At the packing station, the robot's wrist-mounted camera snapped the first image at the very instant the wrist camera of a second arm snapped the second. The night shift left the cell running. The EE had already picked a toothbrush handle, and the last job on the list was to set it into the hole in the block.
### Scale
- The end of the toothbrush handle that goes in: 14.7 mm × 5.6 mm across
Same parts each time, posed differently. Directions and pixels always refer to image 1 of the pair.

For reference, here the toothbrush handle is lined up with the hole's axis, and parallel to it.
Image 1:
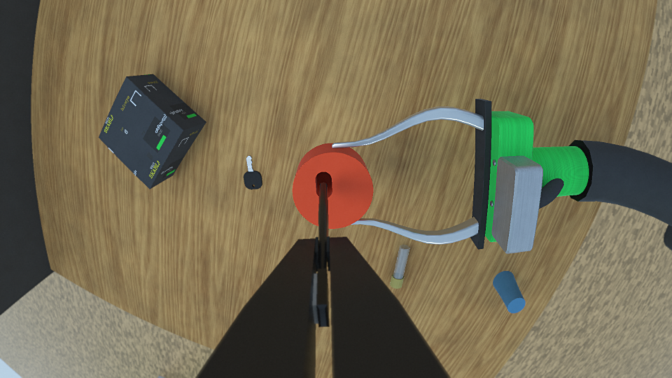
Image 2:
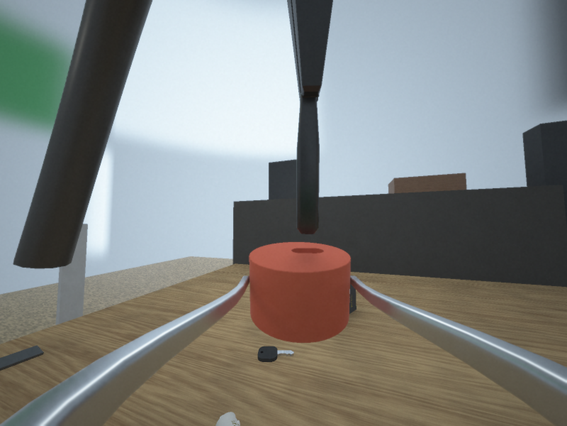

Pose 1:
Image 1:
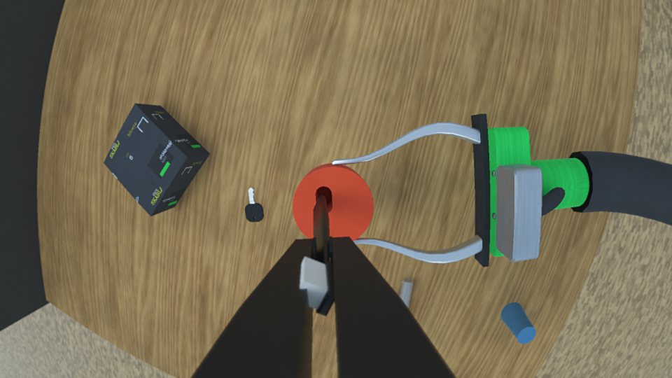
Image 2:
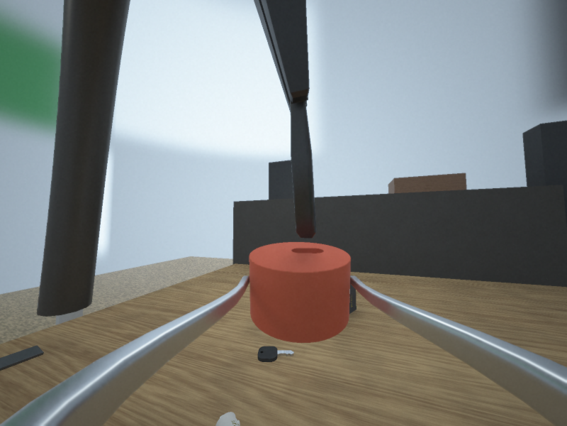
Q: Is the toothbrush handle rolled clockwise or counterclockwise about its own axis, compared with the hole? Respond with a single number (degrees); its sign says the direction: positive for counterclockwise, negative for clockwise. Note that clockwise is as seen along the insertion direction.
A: -28
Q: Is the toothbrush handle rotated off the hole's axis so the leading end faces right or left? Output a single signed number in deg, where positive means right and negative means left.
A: -3
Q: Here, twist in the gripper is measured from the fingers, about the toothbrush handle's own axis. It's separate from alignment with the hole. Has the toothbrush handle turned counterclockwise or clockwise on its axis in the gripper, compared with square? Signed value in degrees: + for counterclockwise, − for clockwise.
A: -28
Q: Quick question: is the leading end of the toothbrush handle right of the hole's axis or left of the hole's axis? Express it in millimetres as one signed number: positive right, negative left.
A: -3.3

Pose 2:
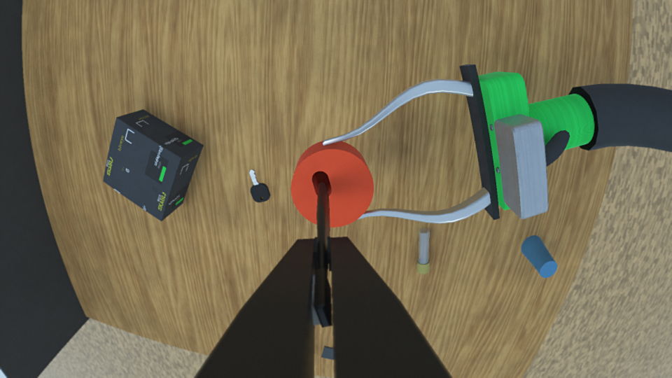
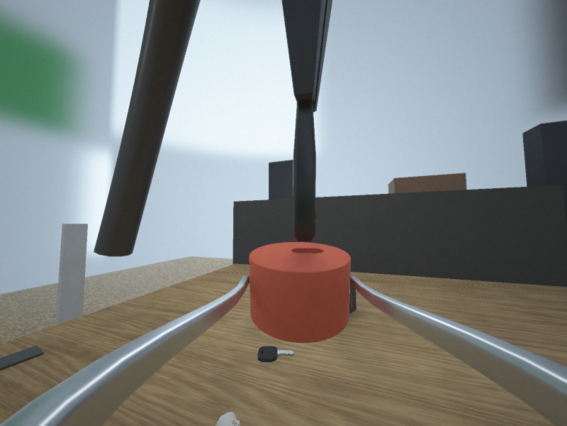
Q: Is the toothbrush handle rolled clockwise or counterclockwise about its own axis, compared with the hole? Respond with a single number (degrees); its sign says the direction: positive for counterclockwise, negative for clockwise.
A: 0
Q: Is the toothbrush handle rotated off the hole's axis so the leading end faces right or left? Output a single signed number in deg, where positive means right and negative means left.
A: 0
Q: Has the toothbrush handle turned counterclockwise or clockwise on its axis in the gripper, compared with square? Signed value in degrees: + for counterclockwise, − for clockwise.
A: 12
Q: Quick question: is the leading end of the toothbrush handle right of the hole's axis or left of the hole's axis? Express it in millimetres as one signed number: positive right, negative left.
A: 1.4

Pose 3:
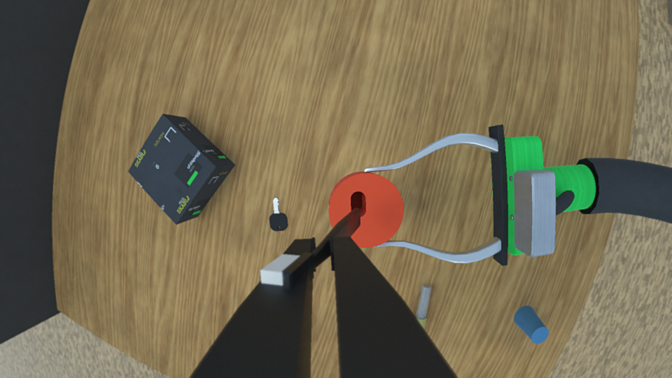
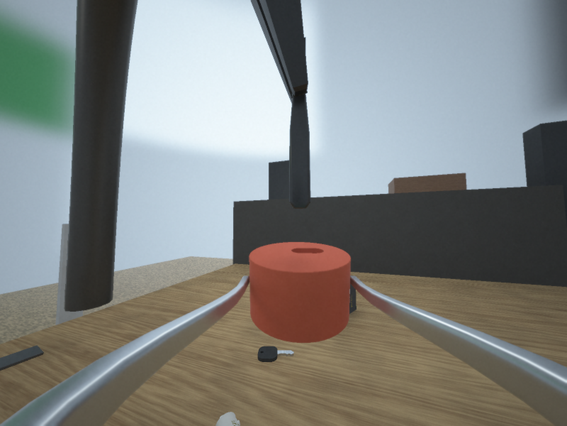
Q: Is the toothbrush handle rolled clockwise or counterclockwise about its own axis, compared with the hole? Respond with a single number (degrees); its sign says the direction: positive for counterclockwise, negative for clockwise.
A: -3
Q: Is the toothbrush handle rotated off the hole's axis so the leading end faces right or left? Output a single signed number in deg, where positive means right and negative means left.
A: 15
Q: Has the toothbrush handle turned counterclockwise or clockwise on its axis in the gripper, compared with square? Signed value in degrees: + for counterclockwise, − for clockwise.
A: -3
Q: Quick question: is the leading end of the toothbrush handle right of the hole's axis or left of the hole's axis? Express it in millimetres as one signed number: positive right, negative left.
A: -2.8

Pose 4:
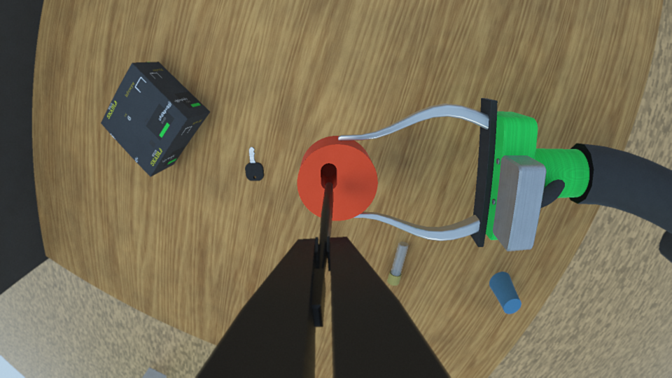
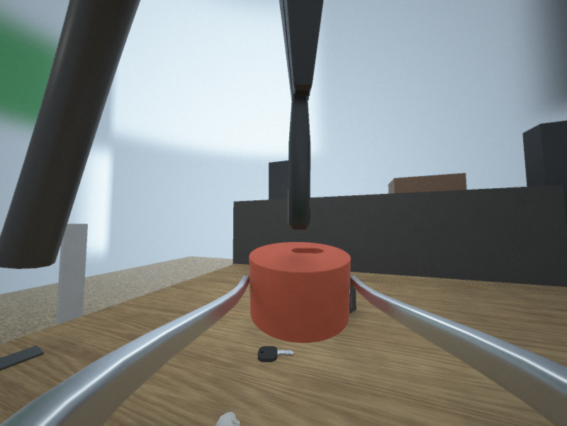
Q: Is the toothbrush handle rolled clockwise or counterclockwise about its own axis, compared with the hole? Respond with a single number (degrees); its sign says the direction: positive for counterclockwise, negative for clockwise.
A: 2
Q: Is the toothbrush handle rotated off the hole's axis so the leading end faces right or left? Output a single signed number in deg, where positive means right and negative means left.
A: 3
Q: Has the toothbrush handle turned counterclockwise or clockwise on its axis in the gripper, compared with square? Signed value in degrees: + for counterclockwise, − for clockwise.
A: 0
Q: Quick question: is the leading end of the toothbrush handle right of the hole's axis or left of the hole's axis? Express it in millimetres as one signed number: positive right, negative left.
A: 0.2
